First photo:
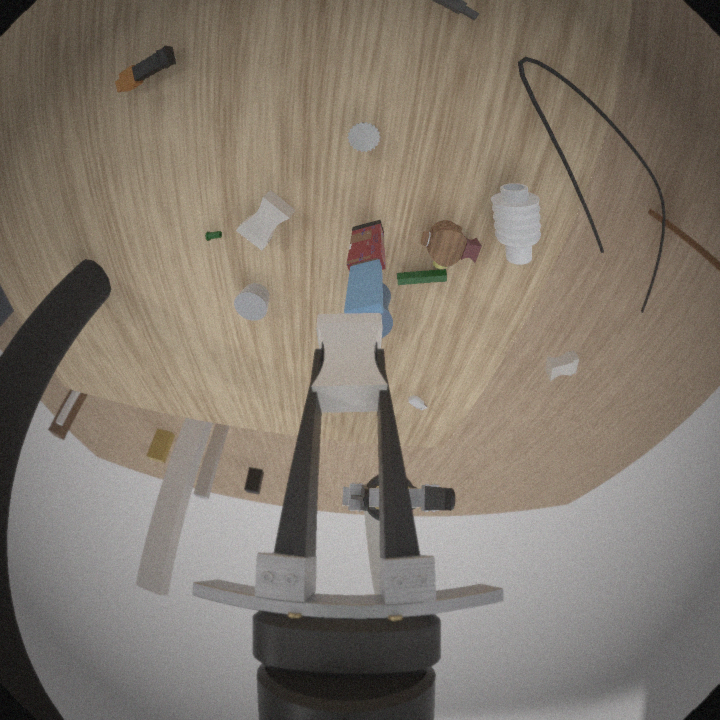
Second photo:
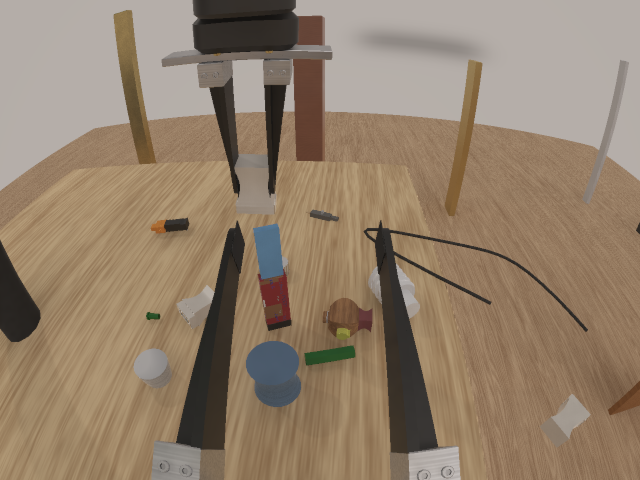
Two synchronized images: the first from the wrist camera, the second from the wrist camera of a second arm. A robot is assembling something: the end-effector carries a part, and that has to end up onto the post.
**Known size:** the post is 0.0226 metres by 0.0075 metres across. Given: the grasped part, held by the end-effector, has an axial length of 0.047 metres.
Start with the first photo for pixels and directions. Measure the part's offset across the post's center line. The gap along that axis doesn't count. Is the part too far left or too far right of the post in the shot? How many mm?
Left, 7.4 mm
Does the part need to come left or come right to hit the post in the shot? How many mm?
Right, 7.4 mm
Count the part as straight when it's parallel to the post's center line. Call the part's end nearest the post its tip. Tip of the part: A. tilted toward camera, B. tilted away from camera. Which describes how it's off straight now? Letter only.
A
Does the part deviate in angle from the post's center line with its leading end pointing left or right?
left
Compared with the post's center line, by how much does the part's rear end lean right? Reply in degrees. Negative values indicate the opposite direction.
4
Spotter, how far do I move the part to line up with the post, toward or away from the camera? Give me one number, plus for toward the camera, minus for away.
-4.2 mm
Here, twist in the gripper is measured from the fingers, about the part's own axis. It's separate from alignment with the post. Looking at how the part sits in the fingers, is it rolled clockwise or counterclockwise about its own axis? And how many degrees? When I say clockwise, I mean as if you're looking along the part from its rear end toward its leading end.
0°
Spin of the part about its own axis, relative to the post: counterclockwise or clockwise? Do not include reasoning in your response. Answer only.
clockwise
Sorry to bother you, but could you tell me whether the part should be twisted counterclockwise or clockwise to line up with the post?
Counterclockwise
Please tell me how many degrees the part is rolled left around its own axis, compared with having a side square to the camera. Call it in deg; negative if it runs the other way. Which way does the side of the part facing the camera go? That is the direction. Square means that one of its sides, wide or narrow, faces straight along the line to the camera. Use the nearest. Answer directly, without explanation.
1
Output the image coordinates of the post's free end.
(363, 312)
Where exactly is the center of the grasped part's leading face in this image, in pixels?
(349, 325)
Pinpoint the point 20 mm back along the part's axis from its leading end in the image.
(349, 353)
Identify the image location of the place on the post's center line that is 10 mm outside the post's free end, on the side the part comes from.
(363, 322)
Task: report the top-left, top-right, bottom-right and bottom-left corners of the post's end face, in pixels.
(343, 311), (380, 303), (383, 313), (347, 320)
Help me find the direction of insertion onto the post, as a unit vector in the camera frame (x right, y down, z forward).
[0.04, -0.73, 0.69]
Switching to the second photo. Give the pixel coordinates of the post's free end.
(266, 227)
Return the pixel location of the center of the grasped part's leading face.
(256, 207)
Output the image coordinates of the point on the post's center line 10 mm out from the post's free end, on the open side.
(264, 218)
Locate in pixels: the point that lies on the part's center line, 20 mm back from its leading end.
(255, 188)
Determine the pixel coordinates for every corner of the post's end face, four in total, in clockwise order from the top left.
(253, 228), (277, 223), (279, 227), (254, 232)
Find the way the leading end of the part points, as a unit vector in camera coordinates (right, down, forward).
[-0.07, 0.75, 0.66]
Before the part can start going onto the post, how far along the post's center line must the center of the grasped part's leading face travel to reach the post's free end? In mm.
18.4 mm
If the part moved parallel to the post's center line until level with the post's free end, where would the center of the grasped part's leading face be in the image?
(258, 225)
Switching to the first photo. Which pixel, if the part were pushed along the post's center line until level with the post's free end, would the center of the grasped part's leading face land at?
(351, 305)
